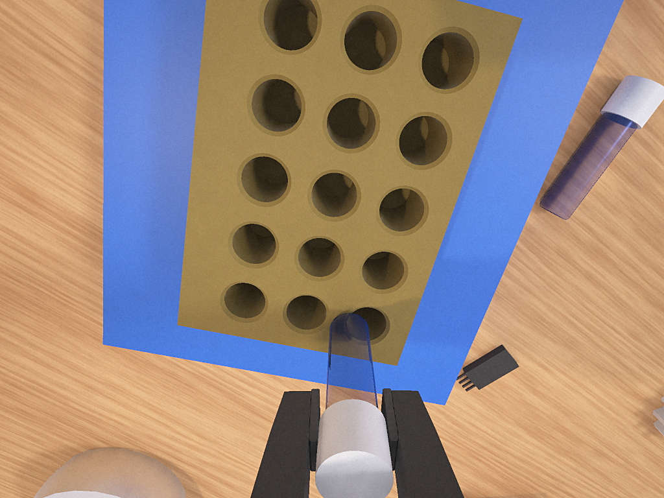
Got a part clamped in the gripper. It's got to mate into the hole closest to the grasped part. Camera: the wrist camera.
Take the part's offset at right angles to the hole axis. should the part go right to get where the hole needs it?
yes
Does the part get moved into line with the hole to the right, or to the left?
right
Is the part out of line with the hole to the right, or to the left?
left
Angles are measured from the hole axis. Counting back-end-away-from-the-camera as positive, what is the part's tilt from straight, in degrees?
-3 degrees
